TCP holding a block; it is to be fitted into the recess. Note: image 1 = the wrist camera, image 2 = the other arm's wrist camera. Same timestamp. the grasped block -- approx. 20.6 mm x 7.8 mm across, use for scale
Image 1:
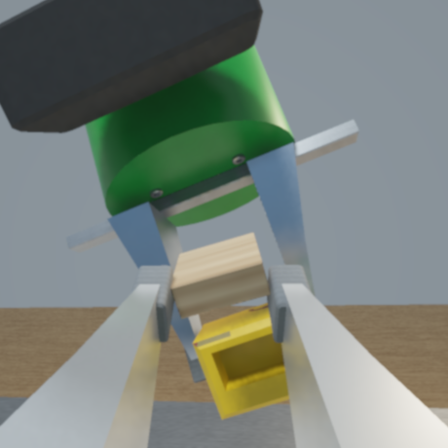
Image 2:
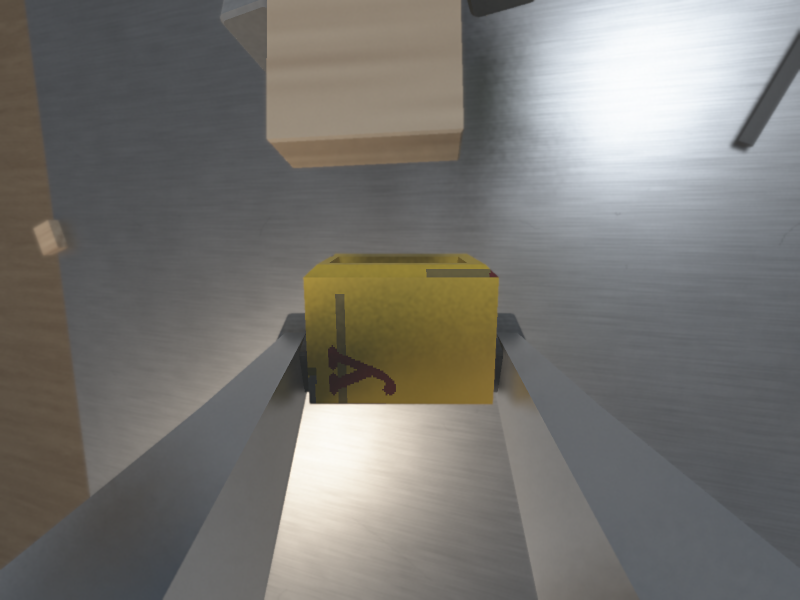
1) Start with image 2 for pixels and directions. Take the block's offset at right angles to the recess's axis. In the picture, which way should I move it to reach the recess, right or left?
right
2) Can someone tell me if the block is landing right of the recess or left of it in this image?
It's landing left of it.
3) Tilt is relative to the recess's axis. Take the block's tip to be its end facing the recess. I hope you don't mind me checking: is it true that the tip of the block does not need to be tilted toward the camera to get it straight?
Yes
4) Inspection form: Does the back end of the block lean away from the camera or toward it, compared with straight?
The back end leans 14.8° away from the camera.
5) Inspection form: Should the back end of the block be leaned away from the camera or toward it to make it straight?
The back end should be leaned 14.8° toward the camera.
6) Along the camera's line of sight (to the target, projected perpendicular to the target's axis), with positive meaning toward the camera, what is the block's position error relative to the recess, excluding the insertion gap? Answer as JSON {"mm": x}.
{"mm": 35}
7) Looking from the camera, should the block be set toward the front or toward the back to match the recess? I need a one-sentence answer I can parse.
It should be set toward the back.
